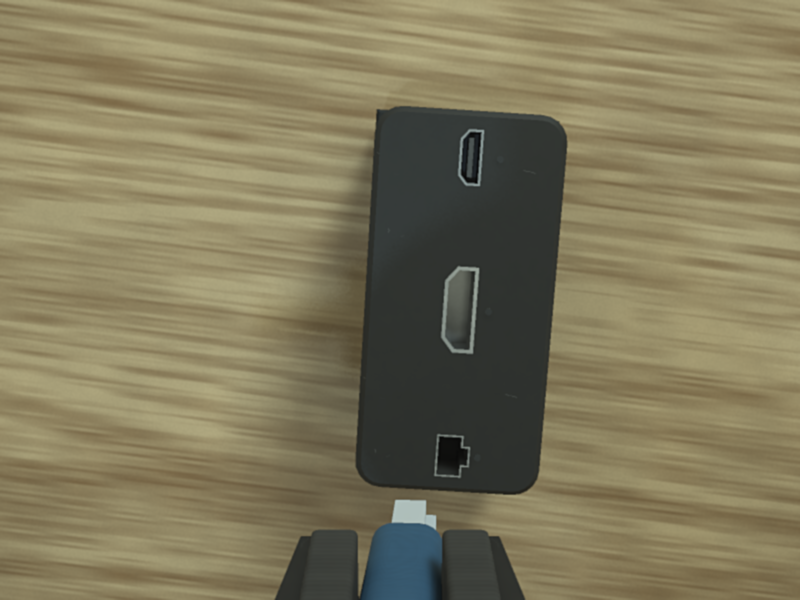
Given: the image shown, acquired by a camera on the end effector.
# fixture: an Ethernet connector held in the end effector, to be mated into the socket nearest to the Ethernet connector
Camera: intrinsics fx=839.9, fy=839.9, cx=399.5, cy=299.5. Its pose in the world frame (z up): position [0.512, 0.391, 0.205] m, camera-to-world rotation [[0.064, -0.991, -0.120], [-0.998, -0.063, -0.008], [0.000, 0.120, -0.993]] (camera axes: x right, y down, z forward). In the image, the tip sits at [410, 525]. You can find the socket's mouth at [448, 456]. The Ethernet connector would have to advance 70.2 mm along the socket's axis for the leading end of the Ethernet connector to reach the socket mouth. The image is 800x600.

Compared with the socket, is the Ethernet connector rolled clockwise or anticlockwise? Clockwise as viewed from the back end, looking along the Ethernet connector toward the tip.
anticlockwise
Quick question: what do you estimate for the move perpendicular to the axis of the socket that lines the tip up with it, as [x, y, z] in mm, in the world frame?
[-5.8, -12.8, 0.0]
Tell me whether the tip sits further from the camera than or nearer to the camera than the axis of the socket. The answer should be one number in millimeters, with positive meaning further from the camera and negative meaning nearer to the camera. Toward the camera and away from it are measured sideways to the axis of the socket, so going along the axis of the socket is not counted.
-8
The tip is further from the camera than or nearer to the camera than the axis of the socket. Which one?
nearer
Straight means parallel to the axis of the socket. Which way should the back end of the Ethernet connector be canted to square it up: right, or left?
It should be canted right.
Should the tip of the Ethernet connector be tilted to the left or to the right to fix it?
The tip should be tilted to the left.
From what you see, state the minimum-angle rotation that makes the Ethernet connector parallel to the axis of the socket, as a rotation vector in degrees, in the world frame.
[3, 3, 0]
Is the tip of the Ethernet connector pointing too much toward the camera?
Yes
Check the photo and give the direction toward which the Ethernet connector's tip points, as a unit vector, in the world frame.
[0.05, -0.06, -1.00]
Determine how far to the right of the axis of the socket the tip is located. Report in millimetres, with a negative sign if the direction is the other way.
-12
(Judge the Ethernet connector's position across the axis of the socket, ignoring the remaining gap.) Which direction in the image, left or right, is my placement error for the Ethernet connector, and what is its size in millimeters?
Left, 12 mm
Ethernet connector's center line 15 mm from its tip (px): [407, 557]
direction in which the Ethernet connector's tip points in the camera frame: [0.06, -0.16, 0.98]
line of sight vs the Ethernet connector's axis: 24 degrees
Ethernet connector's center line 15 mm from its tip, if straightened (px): [411, 554]
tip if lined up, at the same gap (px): [467, 553]
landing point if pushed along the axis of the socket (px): [407, 434]
